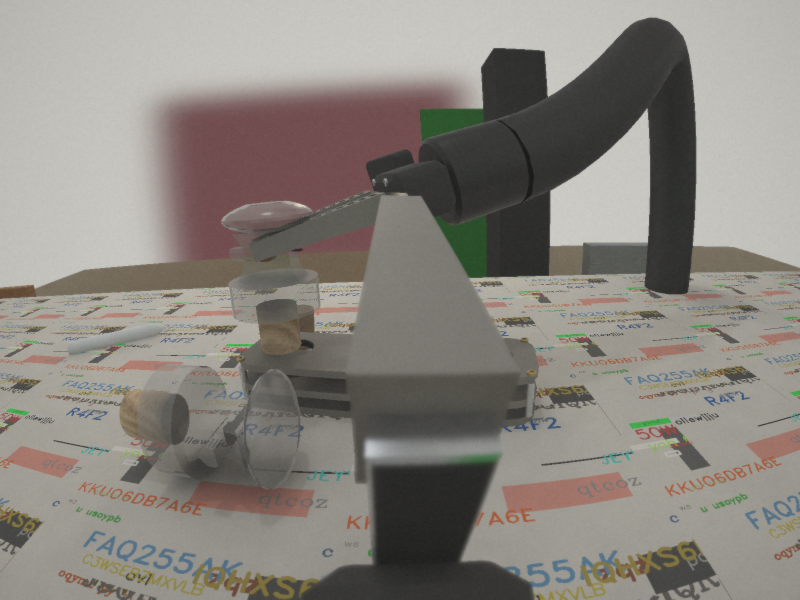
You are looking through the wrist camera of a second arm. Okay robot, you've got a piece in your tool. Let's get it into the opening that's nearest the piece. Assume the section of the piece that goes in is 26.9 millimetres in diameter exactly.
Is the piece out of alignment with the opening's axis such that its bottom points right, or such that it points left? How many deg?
0 degrees

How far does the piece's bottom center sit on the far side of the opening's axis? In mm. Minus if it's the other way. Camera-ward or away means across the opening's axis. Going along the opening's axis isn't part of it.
-2.2

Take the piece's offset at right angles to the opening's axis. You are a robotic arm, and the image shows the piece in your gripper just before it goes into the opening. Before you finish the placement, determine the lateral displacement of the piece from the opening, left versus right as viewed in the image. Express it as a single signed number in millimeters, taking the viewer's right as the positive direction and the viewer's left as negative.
-6.0 mm

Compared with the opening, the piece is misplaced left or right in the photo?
Left
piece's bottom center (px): (281, 347)
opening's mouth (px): (290, 347)
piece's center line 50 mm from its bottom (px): (272, 274)
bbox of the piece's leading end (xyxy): [263, 340, 300, 354]
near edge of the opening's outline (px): (292, 356)
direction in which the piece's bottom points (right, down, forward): [0.04, 0.96, 0.27]
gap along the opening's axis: 2.1 mm
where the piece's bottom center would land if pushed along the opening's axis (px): (282, 350)
